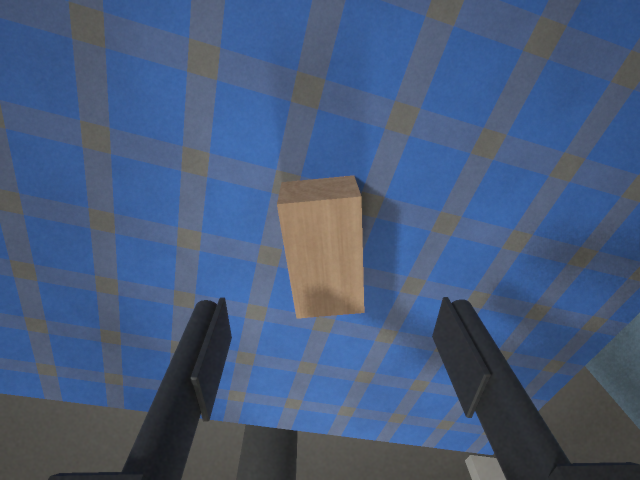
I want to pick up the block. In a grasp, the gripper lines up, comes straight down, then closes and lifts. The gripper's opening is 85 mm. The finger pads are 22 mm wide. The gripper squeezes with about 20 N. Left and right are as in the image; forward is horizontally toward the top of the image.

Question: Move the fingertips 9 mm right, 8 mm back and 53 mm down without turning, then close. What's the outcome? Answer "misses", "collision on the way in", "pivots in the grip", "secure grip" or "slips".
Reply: secure grip

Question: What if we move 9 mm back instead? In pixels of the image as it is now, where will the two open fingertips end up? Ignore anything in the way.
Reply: [231, 333] and [433, 332]

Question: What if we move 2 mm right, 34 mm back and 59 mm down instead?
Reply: [260, 289] and [398, 289]

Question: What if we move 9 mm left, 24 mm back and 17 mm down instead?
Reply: [224, 329] and [397, 328]

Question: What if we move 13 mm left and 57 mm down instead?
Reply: [227, 244] and [379, 244]

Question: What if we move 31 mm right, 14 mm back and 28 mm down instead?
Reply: [307, 298] and [474, 297]
